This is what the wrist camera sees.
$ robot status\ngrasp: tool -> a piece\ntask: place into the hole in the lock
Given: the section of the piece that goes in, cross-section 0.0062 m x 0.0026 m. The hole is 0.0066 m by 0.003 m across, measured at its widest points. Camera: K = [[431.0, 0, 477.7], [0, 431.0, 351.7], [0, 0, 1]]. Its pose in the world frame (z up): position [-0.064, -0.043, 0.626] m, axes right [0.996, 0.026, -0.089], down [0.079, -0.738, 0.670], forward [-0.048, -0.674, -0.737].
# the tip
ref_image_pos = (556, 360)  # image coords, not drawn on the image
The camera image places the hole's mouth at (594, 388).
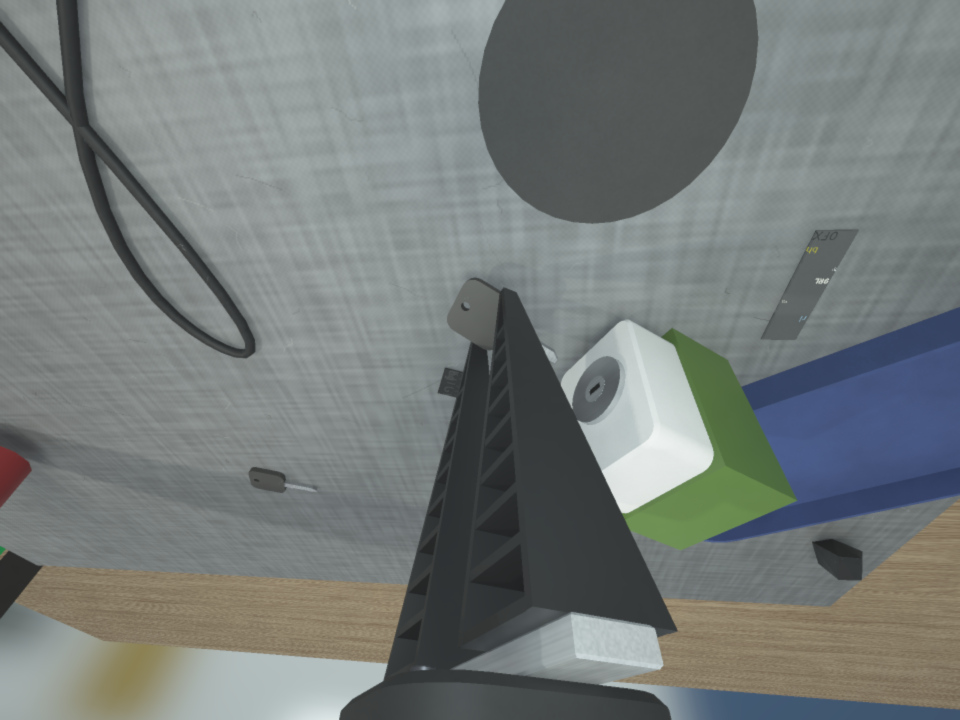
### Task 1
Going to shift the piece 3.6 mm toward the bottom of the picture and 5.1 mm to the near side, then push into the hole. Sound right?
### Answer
Not yet. Tilt the piece's tail end 5° toward the bottom of the picture and 18° to the near side, pivoting on its tip. Turn it 9° clockwise, as seen from its tail end. Then make that move, and push it straight in.
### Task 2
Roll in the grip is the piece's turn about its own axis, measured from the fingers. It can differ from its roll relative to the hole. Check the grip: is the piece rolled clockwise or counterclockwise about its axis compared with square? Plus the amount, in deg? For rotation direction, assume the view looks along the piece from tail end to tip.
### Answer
Hard to tell from this view: somewhere between 7° clockwise and 23° counterclockwise. I'd look again from closer, or from another side.
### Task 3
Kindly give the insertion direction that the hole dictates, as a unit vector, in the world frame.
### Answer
[0.88, -0.47, 0.00]
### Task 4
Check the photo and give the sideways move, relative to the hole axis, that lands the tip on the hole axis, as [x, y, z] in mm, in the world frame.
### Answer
[0.1, 0.1, 6.3]
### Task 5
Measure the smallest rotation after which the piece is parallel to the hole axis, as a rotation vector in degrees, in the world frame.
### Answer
[8, 15, -7]
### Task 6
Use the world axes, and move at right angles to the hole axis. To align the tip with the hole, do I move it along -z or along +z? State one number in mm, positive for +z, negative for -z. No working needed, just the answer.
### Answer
+6.3
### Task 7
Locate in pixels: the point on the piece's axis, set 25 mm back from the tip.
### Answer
(506, 329)
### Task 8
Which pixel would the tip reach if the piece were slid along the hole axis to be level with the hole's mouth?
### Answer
(592, 378)
